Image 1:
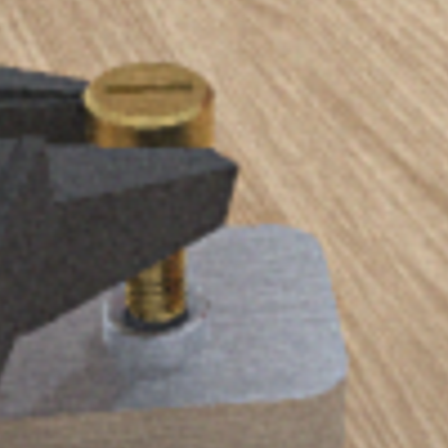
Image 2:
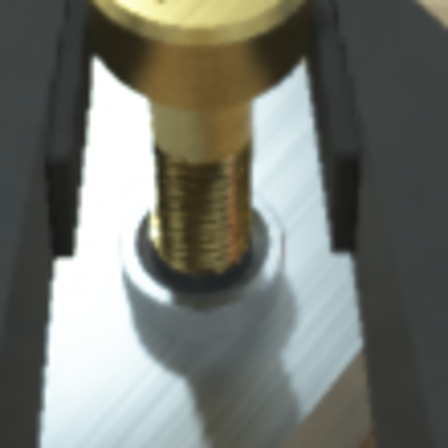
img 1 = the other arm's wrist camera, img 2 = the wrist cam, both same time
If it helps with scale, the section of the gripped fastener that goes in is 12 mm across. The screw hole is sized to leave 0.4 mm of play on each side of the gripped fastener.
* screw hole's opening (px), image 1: (155, 305)
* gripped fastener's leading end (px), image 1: (156, 303)
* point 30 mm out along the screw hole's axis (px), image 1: (150, 174)
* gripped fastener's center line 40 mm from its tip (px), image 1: (150, 125)
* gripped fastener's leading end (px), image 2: (202, 237)
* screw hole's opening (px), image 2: (201, 241)
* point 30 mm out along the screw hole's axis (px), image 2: (198, 76)
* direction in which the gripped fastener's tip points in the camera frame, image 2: [0.00, 0.69, 0.73]
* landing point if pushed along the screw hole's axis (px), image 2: (202, 239)
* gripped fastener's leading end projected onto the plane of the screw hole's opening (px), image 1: (156, 305)
